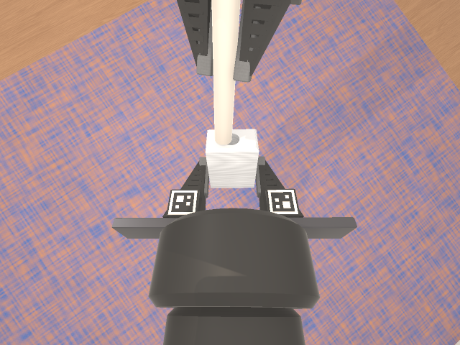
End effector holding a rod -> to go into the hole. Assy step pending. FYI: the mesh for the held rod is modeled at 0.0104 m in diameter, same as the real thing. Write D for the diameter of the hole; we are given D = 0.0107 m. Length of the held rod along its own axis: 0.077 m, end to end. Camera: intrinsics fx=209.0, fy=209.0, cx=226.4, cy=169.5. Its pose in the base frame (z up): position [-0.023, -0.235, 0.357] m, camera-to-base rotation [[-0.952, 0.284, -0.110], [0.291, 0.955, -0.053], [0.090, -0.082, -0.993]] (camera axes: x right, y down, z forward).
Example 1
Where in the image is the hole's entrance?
[230, 139]
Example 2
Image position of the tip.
[223, 139]
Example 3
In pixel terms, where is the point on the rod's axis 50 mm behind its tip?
[224, 52]
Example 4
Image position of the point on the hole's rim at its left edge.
[222, 139]
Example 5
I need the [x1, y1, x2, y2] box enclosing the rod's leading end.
[215, 134, 230, 144]
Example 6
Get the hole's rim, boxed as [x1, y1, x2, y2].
[222, 133, 239, 145]
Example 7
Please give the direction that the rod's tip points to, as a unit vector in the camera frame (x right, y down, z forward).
[-0.03, 0.63, 0.77]
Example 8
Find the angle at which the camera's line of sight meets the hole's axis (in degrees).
47°
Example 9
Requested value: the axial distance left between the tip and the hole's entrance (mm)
0.4 mm
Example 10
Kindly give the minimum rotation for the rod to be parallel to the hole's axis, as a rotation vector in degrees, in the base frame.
[1, 3, 2]
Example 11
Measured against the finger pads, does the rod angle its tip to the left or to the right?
left
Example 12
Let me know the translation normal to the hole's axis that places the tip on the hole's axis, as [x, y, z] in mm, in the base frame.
[-4.7, 0.7, 0.1]
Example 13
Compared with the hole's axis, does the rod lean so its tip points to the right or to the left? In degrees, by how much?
left, 3°
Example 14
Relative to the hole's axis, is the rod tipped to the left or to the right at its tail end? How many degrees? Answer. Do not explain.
right, 3°
